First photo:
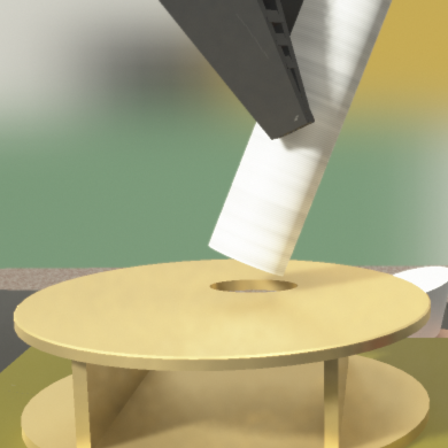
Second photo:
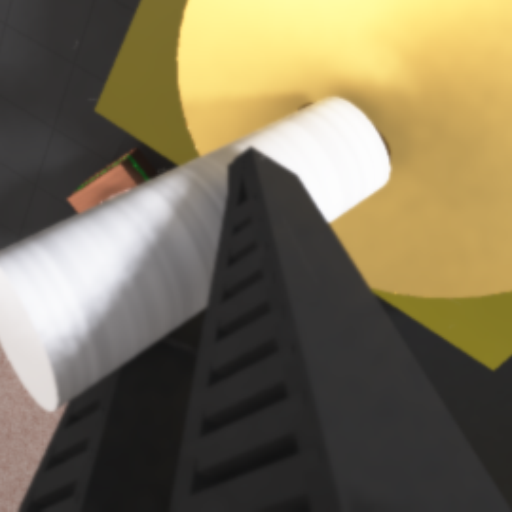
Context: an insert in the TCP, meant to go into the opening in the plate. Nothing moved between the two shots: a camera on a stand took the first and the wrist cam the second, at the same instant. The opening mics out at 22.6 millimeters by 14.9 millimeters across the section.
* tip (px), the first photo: [245, 260]
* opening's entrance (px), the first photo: [253, 285]
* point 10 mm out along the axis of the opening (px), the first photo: [252, 247]
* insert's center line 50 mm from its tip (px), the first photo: [319, 72]
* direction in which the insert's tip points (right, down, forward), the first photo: [-0.37, 0.93, 0.07]
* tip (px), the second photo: [351, 141]
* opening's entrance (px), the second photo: [341, 139]
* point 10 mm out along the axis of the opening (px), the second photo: [331, 161]
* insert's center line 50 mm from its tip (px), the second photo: [174, 242]
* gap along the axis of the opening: 8 mm
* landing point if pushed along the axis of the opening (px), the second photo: [358, 125]
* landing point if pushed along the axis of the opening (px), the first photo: [246, 290]
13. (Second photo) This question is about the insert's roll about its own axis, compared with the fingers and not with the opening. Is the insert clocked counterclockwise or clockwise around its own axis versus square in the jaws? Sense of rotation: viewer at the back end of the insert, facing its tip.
clockwise
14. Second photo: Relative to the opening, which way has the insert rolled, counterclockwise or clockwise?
clockwise
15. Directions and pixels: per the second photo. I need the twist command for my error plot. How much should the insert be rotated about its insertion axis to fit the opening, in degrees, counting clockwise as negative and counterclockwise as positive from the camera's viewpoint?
17°
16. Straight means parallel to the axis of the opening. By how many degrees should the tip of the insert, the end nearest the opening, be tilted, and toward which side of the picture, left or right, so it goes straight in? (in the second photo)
23° to the left
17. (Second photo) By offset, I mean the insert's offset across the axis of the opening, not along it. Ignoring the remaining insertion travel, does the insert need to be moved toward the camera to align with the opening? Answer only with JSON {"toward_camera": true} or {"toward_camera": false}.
{"toward_camera": false}
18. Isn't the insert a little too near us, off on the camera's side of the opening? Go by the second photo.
Yes
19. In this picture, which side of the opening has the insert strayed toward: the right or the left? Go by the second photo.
It has strayed toward the right.
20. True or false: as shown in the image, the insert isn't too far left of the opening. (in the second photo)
True
